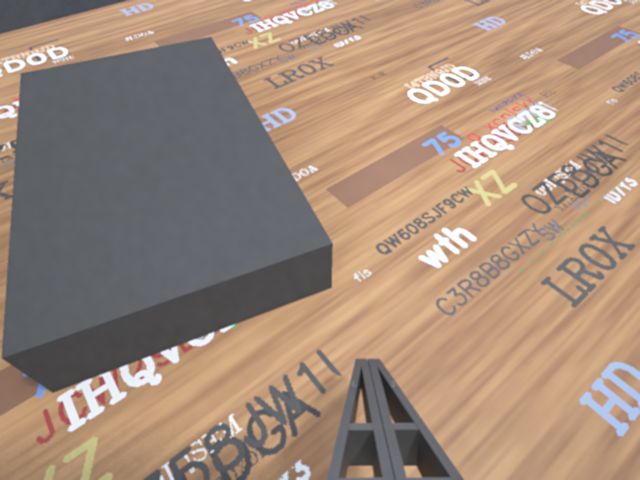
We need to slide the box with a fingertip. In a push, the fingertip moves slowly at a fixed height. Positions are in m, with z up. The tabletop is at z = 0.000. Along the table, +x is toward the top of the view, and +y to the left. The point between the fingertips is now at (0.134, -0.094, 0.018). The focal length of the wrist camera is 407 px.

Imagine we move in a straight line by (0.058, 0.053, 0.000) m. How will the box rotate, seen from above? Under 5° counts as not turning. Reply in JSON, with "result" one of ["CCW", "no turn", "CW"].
{"result": "no turn"}
